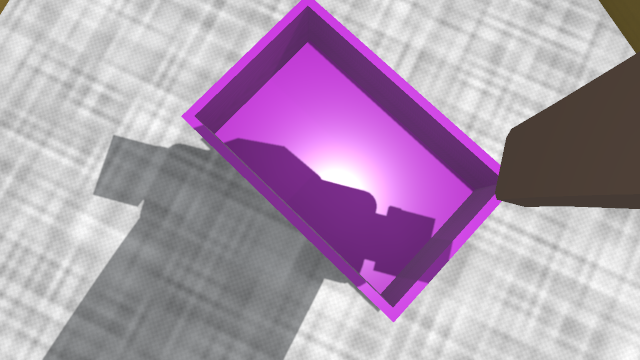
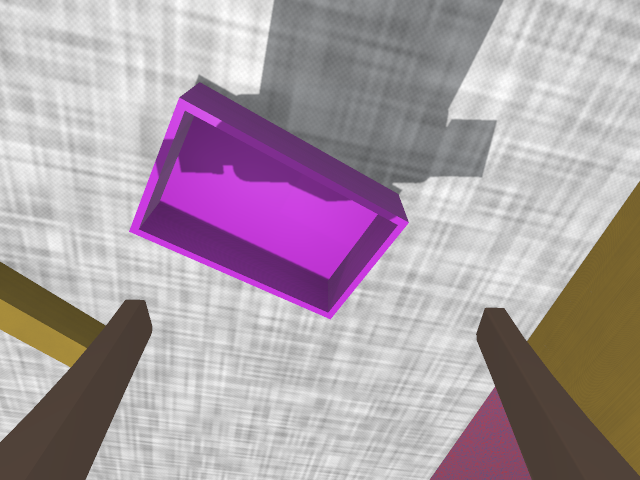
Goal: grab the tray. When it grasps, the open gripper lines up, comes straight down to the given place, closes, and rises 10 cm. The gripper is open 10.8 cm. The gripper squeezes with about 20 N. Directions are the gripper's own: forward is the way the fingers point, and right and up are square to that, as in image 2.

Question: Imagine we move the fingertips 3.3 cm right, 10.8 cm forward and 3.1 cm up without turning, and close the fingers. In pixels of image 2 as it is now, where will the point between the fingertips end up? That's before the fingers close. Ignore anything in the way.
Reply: (384, 126)

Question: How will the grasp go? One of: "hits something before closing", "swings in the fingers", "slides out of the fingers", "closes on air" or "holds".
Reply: hits something before closing
